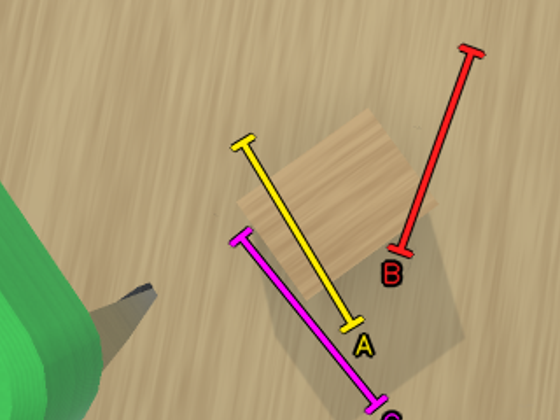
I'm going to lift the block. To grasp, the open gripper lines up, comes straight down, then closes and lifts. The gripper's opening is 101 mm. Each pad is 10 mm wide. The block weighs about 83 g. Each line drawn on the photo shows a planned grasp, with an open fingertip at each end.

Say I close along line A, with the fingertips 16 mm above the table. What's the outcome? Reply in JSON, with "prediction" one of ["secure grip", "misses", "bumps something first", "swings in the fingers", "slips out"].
{"prediction": "secure grip"}
